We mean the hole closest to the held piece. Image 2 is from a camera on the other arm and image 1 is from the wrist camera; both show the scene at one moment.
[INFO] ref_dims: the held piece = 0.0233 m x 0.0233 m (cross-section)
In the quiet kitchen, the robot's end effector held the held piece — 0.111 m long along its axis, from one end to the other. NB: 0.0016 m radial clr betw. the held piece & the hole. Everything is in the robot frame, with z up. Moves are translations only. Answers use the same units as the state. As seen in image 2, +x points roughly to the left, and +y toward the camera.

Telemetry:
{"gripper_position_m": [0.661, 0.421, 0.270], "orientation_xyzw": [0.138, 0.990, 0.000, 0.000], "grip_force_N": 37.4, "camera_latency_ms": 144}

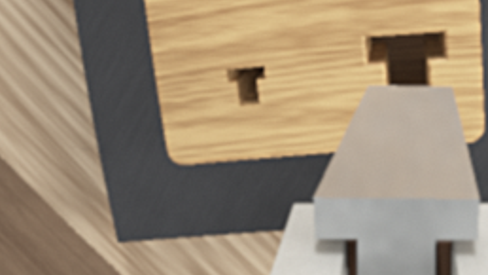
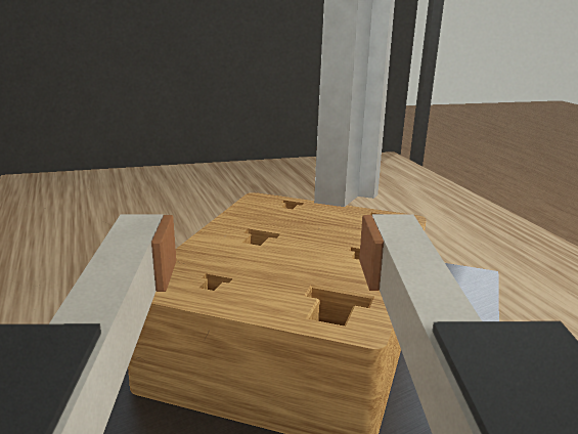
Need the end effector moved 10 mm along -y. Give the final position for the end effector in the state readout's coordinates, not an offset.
[0.661, 0.411, 0.270]
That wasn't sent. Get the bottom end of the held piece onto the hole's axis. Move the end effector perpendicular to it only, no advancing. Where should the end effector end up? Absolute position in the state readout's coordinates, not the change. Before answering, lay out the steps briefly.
Now at [0.661, 0.421, 0.270]
Move by [-0.001, -0.005, 0.000]
x: 0.661 - 0.001 = 0.660
y: 0.421 - 0.005 = 0.416
z: 0.270 + 0.000 = 0.270
Answer: [0.660, 0.416, 0.270]
